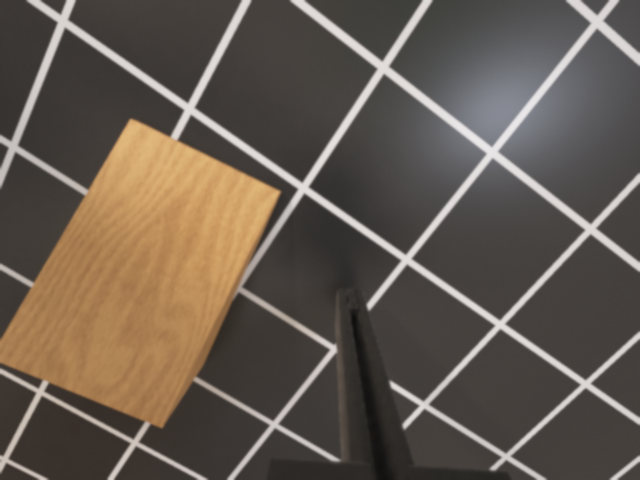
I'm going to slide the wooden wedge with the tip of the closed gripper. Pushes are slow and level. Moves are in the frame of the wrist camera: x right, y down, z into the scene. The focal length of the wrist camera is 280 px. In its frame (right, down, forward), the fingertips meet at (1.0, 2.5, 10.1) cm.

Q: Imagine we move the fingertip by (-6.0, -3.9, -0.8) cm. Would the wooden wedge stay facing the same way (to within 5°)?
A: No

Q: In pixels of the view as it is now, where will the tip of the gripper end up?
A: (170, 196)

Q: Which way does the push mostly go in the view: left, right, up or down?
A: left

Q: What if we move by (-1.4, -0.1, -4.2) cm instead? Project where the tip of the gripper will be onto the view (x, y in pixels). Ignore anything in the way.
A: (304, 351)

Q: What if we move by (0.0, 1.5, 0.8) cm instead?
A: (346, 343)
